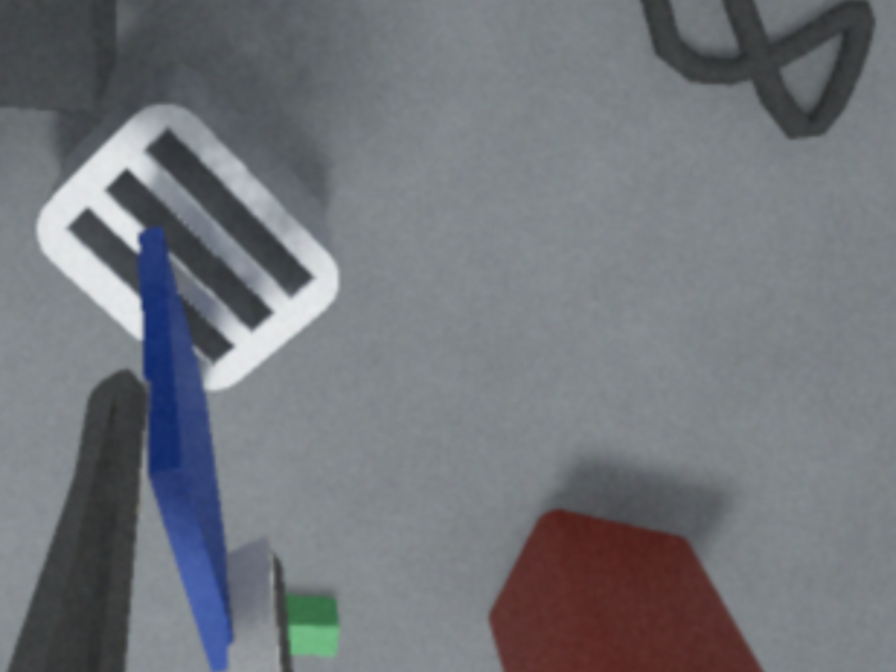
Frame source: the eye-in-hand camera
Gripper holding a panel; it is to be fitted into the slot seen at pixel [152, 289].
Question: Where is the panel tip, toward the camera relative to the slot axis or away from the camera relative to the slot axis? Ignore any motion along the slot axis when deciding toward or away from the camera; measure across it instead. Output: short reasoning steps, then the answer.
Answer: Tip at (173, 318), slot at (152, 289)
Gap along the axis ≈ 4.7 mm
Pushed straight in, it lands at (174, 309)
Its miss has a component of 16.1 px away from the camera
Scale that way ≈ 4.06 px/mm
Offset = 16.1 / 4.06 = 4.0 mm
Final answer: away
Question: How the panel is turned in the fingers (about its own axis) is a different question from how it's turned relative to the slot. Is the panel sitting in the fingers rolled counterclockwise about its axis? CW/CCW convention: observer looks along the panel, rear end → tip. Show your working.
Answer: Across its tip, its midline runs from (162, 320) to (185, 315)
Square in the fingers, that would run from (163, 323) to (183, 312)
So it's rolled about 20° clockwise
Final answer: no
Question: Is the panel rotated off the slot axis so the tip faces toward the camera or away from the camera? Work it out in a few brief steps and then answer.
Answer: Tip at (173, 318)
50 mm back along its center line: (186, 448)
If it were straight, that would be at (159, 435)
The difference has a component of 9.9 px away from the camera
At about 4.57 px/mm, that's 9.9 / 4.57 = 2.2 mm
Its rear end leans asin(2.2 / 50) = 3° that way, so its tip points toward the camera
Final answer: toward
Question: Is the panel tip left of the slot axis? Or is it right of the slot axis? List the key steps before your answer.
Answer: Tip at (173, 318), slot at (152, 289)
Gap along the axis ≈ 4.7 mm
Pushed straight in, it lands at (174, 309)
Its miss has a component of 24.5 px right
Scale that way ≈ 4.44 px/mm
Offset = 24.5 / 4.44 = 5.5 mm
Final answer: right
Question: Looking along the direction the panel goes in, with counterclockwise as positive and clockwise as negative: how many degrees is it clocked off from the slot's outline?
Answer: -32°
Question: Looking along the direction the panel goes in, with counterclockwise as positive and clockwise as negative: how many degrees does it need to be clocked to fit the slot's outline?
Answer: 32°
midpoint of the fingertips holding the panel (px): (190, 473)
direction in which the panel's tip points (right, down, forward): [-0.07, -0.59, 0.80]
